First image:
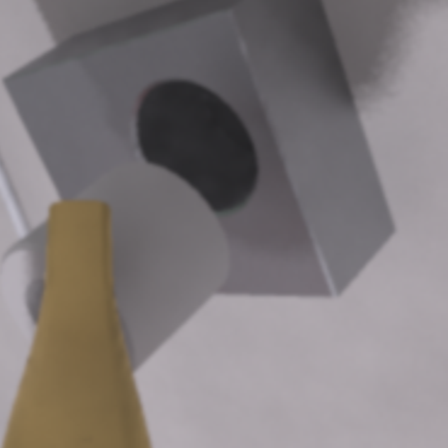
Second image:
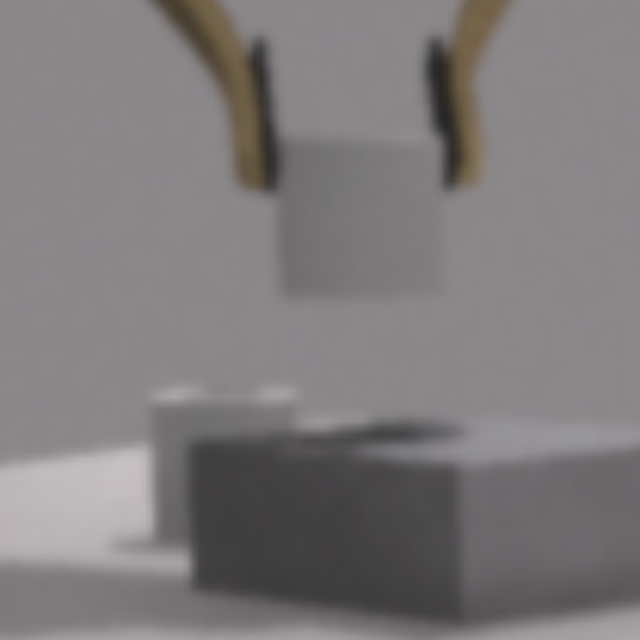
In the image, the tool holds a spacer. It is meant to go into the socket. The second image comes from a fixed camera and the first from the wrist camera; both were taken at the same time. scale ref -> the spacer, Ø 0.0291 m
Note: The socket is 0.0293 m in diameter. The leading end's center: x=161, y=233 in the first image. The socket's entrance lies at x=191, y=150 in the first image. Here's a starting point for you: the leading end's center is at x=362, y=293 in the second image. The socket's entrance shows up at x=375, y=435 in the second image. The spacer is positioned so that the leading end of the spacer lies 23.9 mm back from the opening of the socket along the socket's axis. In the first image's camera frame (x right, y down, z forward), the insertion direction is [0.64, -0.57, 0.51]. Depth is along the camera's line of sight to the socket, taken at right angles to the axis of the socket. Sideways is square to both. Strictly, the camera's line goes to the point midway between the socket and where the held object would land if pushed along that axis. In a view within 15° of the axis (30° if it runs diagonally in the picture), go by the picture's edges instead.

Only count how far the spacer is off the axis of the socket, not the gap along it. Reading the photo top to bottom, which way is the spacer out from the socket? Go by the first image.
Toward the bottom

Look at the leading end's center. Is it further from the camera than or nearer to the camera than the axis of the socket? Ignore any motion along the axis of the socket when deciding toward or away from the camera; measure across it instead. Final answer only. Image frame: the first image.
nearer

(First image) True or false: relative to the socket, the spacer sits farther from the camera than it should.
False

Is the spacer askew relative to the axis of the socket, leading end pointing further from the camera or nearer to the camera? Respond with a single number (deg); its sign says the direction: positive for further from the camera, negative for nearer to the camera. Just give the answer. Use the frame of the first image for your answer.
0.0

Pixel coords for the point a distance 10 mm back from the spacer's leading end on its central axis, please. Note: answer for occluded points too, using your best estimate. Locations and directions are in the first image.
x=126, y=263

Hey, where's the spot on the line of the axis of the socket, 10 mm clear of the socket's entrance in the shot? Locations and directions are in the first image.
x=161, y=175

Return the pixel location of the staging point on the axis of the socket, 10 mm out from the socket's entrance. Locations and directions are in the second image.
x=374, y=377

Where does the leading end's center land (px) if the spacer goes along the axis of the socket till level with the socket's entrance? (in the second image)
x=365, y=430

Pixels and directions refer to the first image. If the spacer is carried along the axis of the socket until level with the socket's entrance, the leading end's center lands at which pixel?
x=234, y=169

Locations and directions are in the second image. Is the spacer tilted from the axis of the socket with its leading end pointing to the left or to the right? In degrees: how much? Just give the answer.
0.0°
